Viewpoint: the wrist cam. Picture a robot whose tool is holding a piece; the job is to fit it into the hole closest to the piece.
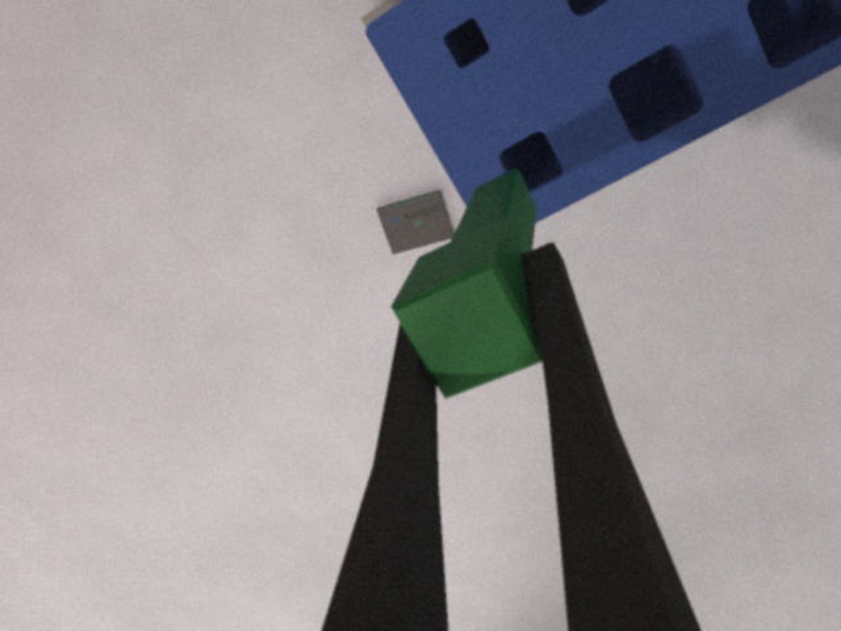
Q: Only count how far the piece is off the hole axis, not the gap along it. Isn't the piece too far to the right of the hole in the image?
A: No

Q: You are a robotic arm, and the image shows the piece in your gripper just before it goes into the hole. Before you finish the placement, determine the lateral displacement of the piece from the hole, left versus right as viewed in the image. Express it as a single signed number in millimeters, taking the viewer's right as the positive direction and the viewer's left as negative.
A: -8.0 mm

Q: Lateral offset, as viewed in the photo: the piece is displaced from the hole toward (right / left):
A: Left

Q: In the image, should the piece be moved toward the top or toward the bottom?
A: Top

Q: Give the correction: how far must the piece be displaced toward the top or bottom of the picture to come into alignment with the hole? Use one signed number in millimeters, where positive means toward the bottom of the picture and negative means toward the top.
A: -4.4 mm

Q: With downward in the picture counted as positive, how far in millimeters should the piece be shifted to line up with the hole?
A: -4.4 mm

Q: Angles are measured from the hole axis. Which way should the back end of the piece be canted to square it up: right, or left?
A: It should be canted right.

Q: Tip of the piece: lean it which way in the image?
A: Left

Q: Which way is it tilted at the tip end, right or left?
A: right
